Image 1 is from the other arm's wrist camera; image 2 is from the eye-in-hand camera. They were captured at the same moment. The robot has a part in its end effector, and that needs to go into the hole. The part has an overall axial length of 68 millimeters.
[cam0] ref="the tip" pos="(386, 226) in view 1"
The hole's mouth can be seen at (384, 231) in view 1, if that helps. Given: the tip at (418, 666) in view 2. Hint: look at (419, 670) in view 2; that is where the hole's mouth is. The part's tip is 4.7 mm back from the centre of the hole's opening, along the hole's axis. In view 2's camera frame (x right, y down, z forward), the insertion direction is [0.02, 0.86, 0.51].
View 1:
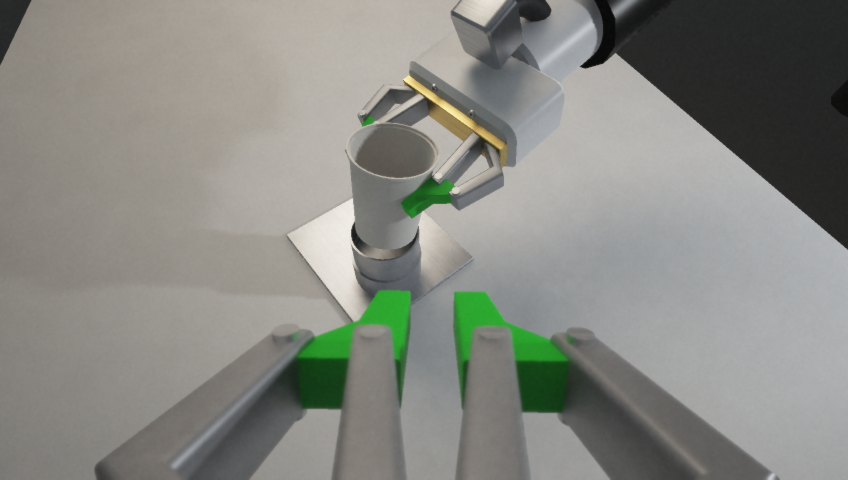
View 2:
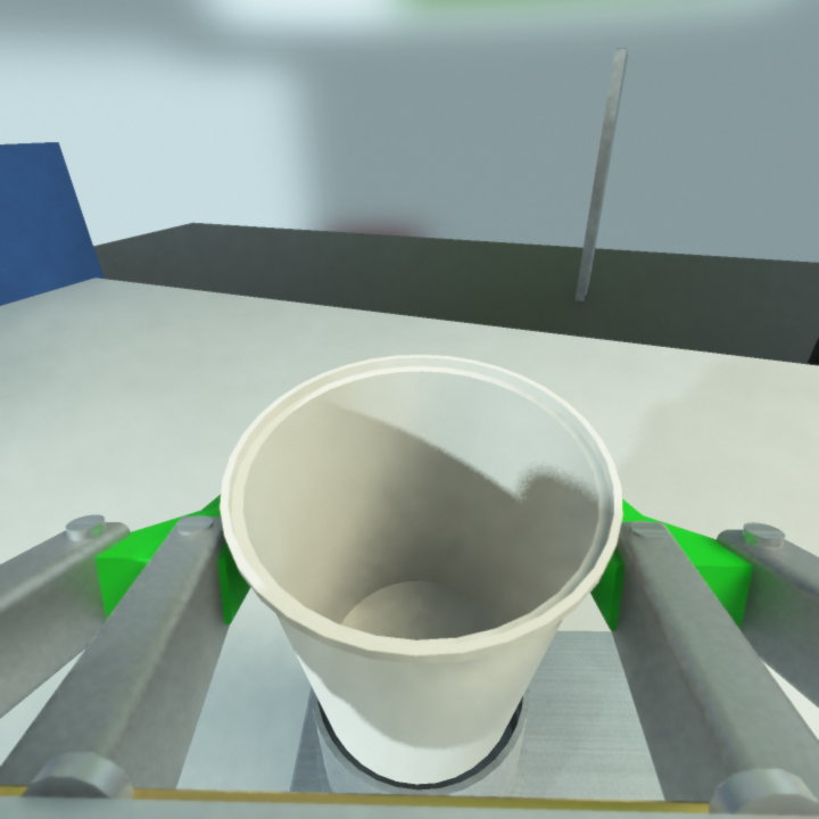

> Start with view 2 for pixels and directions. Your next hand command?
Swing the part's top 9 degrees away from the camera, pivoting on its tip. Move the part 2.0 mm away from the camera. Then slide it straight in.
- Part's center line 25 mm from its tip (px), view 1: (388, 200)
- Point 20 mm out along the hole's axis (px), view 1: (382, 213)
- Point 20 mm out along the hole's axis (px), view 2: (419, 616)
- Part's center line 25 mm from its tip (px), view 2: (418, 610)
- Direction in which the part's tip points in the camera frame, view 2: [0.01, 0.77, 0.63]
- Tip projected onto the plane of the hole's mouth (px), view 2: (418, 678)
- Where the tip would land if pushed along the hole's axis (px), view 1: (386, 229)
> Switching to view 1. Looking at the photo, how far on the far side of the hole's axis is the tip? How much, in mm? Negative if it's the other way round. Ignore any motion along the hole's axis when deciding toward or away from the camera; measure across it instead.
0.9
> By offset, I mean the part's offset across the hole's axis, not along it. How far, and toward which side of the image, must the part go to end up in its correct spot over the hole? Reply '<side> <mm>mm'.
left 1.8mm
